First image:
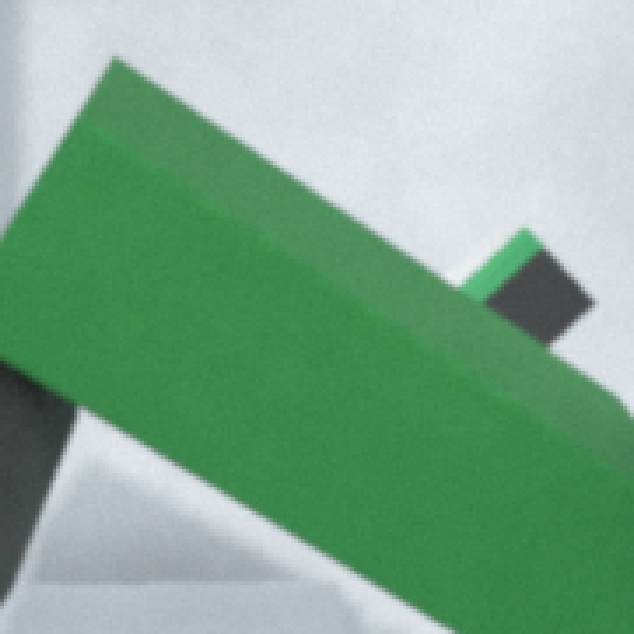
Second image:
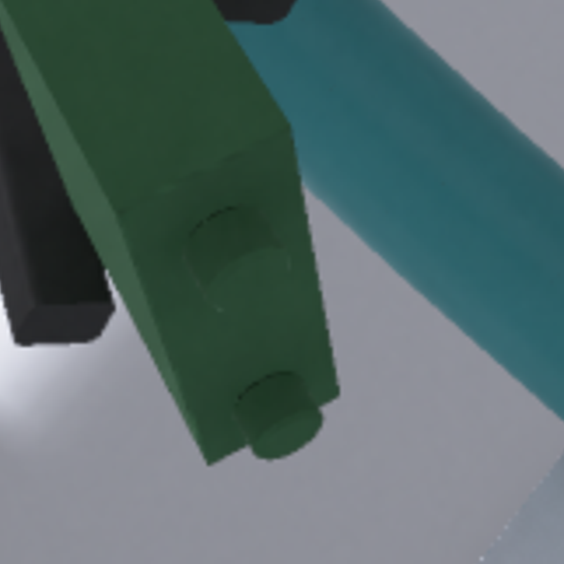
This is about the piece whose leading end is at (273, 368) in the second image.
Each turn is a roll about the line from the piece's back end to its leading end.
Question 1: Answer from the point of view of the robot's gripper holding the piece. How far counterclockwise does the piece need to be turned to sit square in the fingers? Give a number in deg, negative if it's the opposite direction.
30
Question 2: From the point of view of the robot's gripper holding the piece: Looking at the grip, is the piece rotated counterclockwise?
no
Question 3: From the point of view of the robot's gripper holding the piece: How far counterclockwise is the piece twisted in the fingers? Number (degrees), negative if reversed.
-30
